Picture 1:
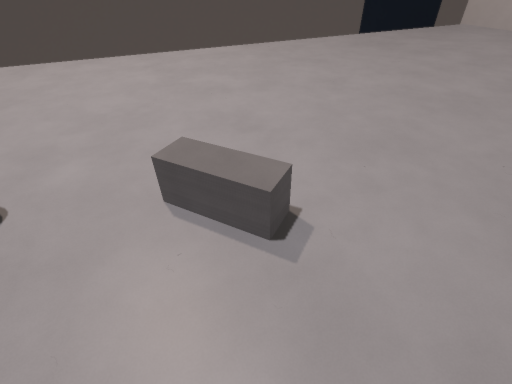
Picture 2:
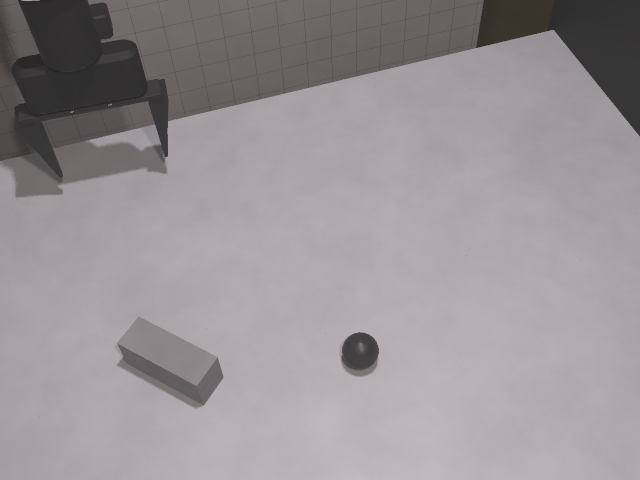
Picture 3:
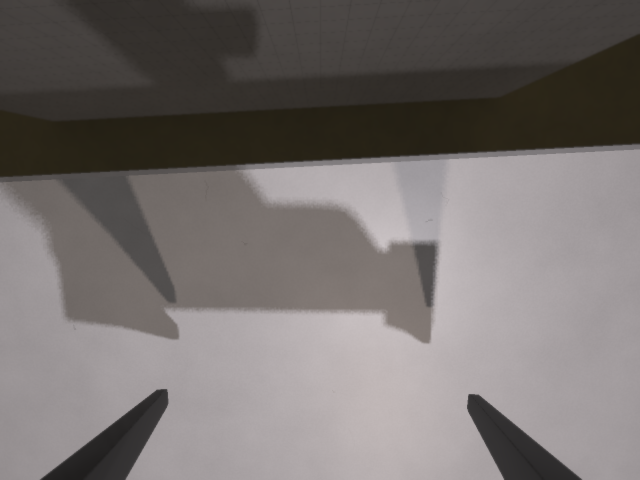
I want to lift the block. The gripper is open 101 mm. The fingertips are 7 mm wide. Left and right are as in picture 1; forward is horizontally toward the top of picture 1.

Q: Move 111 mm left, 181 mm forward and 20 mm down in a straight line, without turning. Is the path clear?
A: No.
